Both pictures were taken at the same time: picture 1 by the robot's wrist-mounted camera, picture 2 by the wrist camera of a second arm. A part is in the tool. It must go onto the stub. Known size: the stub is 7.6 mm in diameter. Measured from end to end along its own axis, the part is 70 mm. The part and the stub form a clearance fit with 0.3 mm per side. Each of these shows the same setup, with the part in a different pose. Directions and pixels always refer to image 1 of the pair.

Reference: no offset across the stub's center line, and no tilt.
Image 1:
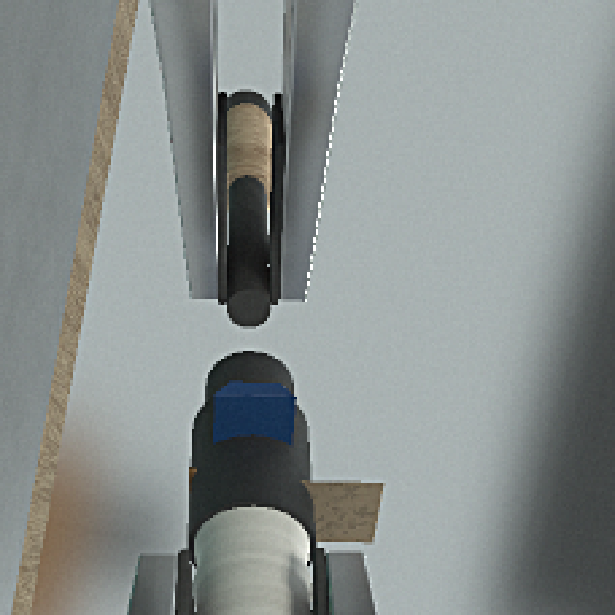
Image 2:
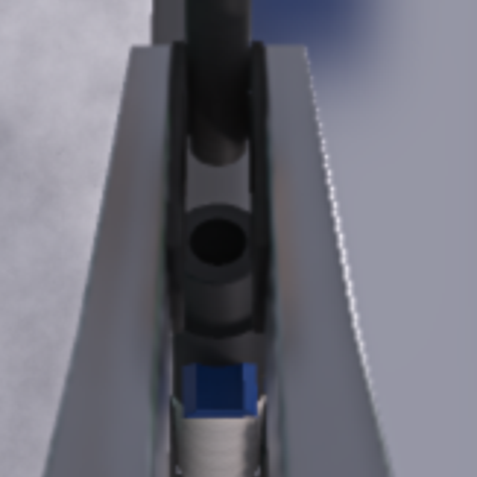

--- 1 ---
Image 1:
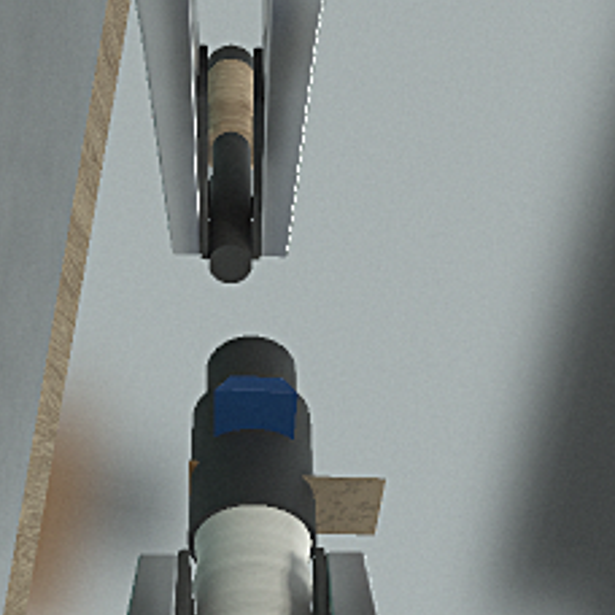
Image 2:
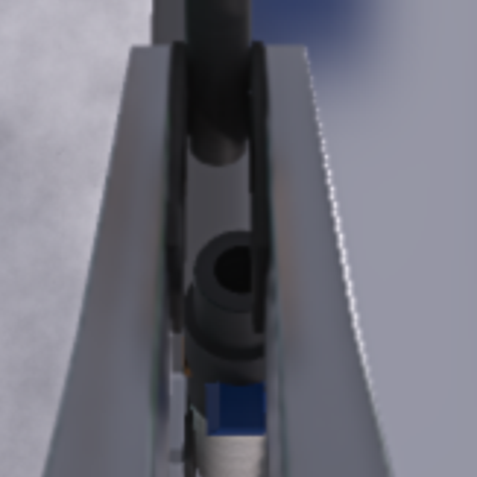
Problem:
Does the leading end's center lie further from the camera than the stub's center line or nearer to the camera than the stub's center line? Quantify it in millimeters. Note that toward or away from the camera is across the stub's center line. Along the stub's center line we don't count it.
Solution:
0.2 mm further

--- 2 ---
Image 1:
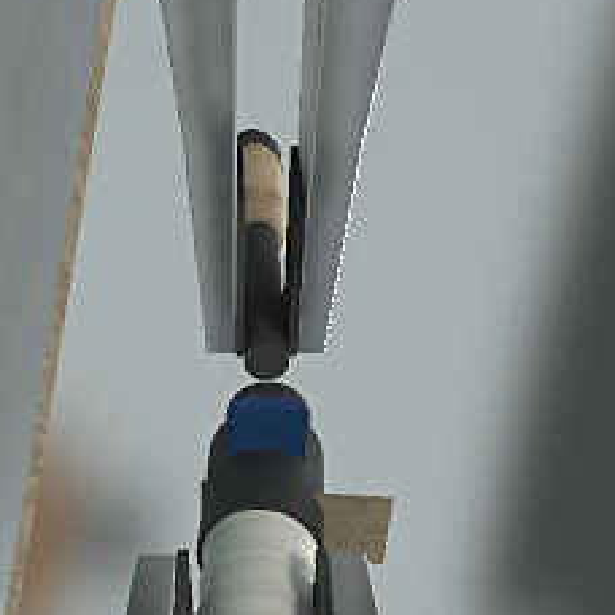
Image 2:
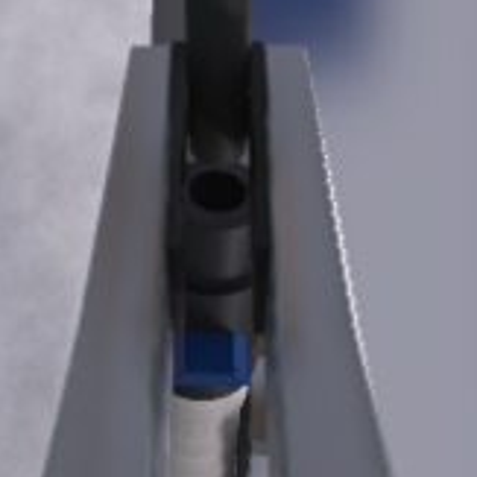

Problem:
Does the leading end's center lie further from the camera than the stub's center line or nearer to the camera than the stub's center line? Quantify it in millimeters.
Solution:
2.0 mm further

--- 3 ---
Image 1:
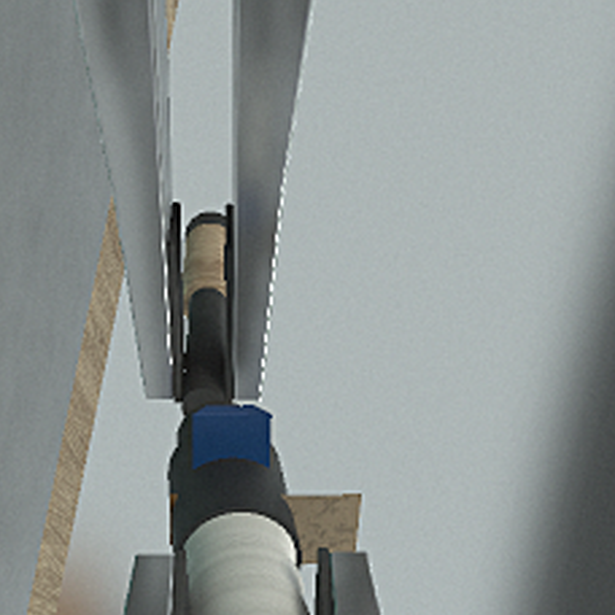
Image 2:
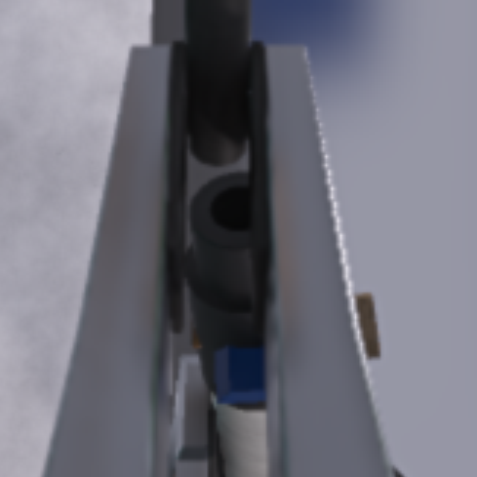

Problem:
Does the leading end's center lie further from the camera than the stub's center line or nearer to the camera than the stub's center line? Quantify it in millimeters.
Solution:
1.5 mm nearer
